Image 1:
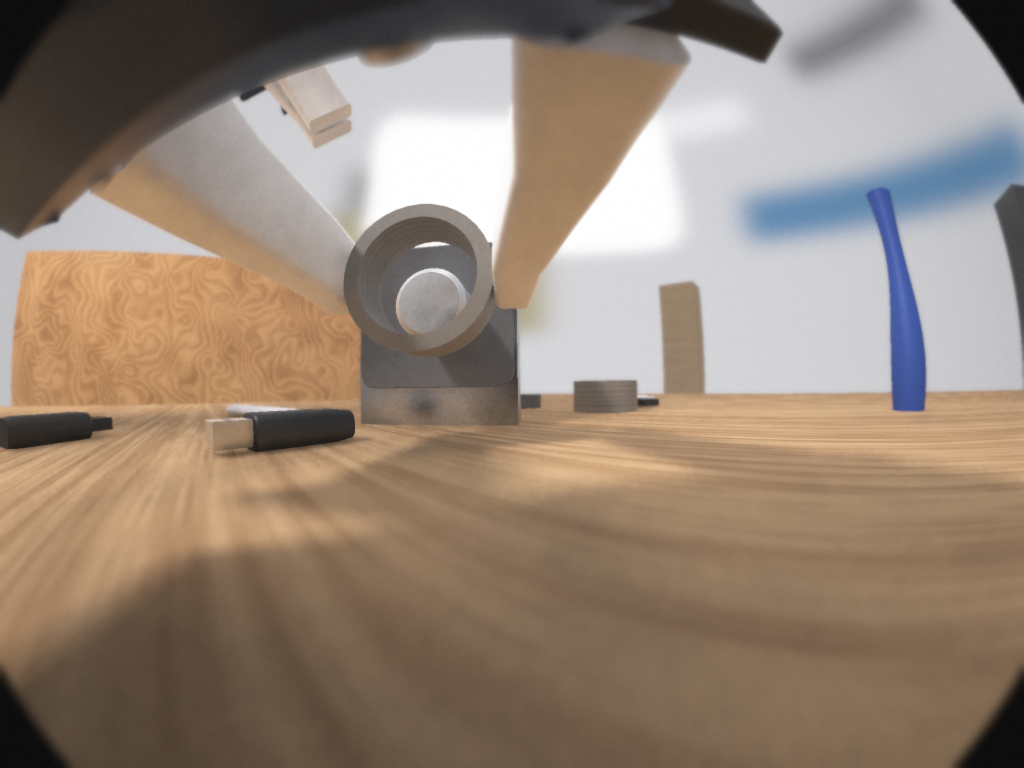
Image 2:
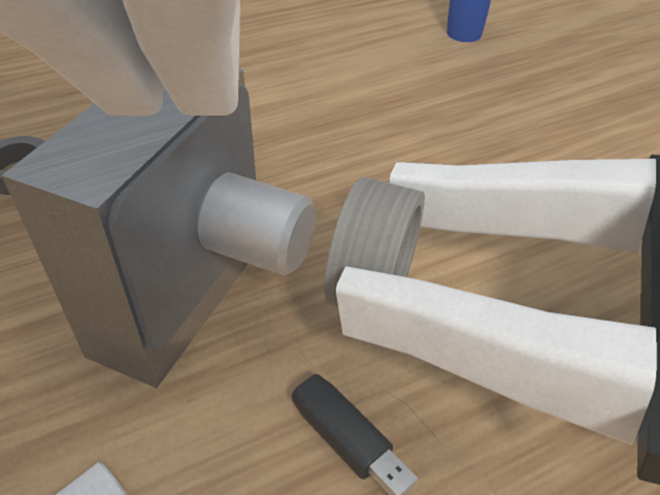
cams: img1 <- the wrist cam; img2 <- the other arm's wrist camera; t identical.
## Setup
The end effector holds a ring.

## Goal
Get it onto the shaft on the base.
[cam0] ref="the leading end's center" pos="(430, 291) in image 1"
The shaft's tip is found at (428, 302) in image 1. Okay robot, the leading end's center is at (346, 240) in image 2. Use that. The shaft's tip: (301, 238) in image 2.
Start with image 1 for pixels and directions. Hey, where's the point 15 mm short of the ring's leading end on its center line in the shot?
(418, 276)
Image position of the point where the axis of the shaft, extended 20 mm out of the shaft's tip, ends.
(408, 286)
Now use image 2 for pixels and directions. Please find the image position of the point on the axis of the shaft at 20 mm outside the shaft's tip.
(362, 258)
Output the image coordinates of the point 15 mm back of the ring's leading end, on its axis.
(394, 253)
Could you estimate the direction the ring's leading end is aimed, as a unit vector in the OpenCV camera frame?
[-0.94, -0.26, 0.23]
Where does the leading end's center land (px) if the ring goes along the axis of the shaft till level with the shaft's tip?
(308, 228)
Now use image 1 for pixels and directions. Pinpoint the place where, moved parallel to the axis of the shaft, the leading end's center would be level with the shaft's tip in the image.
(441, 300)
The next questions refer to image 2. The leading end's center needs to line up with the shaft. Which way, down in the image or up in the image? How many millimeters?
Down, 3.5 mm
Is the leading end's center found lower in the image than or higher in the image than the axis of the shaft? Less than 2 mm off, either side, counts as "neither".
Higher
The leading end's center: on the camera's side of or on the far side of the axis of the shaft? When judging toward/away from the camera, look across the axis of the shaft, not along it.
Far side
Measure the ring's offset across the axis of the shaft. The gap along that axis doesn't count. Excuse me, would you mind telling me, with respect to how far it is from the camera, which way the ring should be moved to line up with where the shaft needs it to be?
Nearer the camera
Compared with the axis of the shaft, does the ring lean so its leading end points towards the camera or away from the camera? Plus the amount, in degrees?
Towards, 2°
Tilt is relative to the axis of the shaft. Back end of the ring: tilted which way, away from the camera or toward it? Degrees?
Away from the camera, 2°
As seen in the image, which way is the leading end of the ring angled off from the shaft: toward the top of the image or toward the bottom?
bottom
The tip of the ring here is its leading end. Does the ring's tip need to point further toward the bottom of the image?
No
